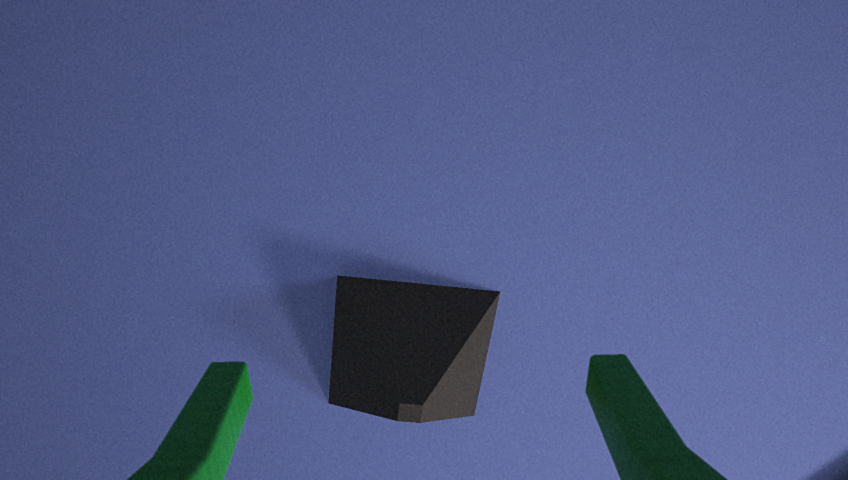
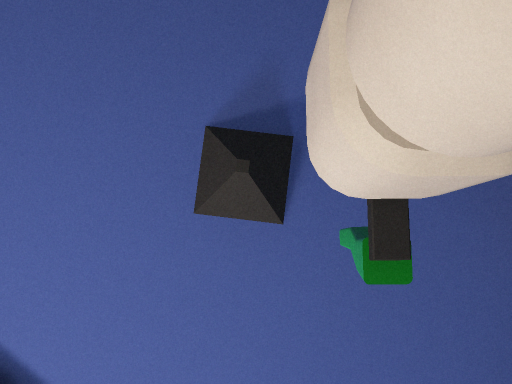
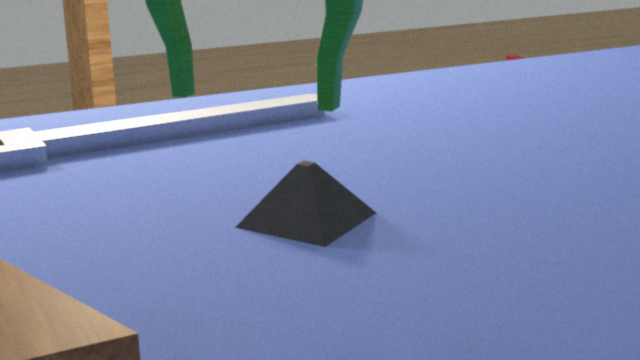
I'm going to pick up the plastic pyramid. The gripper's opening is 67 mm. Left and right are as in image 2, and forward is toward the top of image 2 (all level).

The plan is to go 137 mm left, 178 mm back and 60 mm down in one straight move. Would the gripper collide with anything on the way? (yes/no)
no
